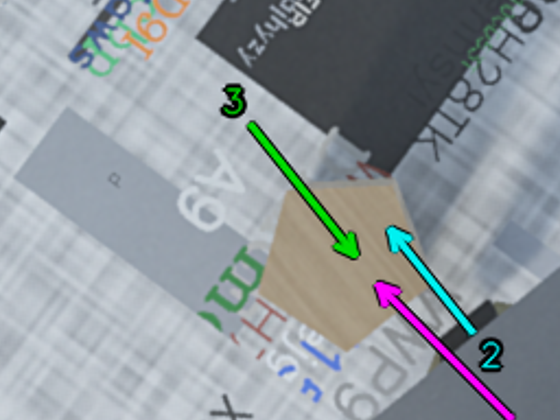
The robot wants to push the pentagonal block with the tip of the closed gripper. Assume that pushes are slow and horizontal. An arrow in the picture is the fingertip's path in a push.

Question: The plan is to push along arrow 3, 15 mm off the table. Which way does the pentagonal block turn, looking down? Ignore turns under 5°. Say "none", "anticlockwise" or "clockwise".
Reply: none
